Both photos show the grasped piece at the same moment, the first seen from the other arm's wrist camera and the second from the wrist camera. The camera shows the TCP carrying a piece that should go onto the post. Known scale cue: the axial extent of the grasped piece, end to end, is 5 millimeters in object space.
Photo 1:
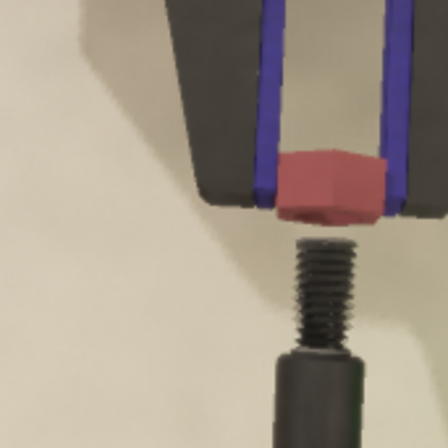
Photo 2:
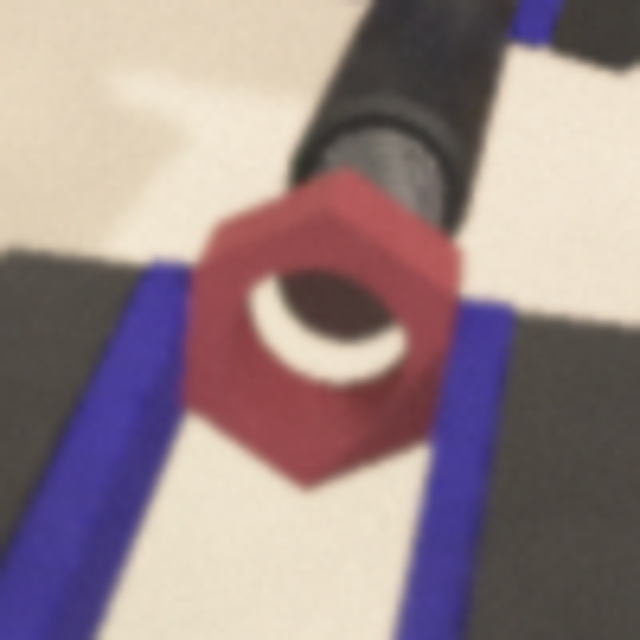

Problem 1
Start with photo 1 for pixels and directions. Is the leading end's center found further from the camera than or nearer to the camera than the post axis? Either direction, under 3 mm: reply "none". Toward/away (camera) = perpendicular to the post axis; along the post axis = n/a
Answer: none
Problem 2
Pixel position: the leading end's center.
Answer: (328, 218)
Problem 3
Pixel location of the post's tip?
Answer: (326, 240)
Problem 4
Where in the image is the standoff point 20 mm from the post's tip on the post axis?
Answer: (337, 20)
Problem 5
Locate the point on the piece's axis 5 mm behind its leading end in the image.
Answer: (330, 163)
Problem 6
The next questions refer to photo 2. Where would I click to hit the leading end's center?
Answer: (335, 301)
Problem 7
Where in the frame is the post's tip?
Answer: (345, 277)
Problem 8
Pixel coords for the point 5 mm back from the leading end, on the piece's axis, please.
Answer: (317, 351)
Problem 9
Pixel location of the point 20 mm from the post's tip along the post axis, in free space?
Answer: (258, 511)
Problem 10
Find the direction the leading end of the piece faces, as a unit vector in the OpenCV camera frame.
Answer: [0.09, -0.19, 0.98]
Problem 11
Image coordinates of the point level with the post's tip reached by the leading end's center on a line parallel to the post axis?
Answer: (343, 281)
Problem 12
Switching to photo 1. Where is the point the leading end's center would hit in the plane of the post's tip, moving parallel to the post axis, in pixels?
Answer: (327, 241)
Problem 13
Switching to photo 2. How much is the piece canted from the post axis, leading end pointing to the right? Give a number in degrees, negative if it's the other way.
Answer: 0
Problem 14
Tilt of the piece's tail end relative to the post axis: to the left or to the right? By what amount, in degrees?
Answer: 0°
